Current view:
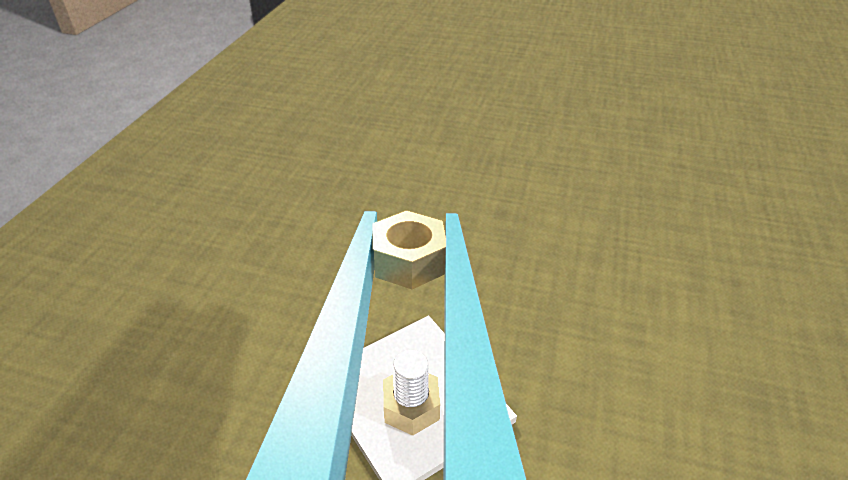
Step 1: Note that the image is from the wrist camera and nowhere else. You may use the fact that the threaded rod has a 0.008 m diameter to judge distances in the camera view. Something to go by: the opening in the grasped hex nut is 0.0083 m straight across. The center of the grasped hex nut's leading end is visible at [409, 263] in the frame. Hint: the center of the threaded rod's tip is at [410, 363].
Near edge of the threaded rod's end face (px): [410, 377]
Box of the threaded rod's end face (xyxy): [393, 349, 428, 377]
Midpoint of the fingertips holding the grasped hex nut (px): [411, 226]
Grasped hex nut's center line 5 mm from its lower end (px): [409, 242]
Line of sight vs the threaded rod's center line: 37°
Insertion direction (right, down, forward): [0.00, 0.75, 0.66]
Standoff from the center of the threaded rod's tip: 30 mm
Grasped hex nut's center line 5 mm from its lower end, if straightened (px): [408, 243]
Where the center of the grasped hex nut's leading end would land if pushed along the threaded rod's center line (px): [410, 362]
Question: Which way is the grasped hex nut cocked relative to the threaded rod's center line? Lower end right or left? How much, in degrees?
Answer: Left, 1°
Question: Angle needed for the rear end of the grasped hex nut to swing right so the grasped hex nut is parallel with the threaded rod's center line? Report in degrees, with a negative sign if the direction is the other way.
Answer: -1
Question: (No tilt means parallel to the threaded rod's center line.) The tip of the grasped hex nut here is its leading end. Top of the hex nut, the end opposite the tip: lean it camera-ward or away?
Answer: Camera-ward
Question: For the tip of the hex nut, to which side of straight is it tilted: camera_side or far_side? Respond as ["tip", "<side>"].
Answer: ["tip", "camera_side"]
